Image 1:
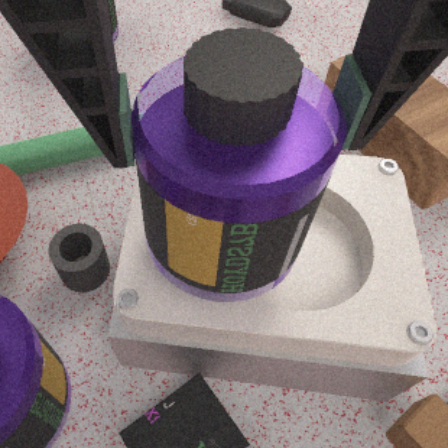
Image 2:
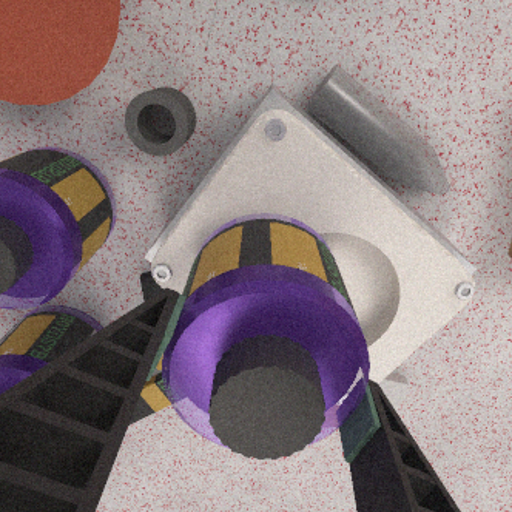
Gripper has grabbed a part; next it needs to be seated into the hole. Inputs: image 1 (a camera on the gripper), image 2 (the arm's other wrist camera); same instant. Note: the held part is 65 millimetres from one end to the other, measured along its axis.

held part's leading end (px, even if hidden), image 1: (221, 233)
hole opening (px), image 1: (294, 237)
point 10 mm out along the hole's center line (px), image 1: (300, 222)
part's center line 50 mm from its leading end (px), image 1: (235, 117)
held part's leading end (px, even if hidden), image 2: (265, 281)
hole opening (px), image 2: (329, 299)
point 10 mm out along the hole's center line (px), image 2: (332, 313)
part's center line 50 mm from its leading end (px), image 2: (266, 371)
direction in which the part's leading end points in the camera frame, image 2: [-0.04, -0.41, 0.91]
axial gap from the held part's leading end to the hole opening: 8 mm
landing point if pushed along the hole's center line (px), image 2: (265, 271)
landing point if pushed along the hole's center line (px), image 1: (219, 245)

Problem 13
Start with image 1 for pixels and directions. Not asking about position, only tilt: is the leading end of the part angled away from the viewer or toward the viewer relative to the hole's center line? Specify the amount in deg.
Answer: toward, 1 degree

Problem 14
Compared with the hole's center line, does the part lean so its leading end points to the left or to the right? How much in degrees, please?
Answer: 0 degrees

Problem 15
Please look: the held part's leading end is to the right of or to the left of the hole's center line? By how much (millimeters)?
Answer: left, 23 mm

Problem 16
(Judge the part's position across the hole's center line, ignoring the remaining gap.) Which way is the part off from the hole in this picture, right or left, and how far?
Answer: Left, 23 mm

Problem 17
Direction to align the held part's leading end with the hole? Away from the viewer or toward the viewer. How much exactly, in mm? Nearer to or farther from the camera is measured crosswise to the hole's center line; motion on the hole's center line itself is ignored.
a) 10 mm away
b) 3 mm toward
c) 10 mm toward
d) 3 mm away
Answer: a

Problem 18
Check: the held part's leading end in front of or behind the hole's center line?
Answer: in front

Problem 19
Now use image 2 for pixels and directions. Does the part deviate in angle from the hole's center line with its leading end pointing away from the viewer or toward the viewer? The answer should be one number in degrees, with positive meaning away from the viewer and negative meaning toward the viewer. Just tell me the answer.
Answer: 1
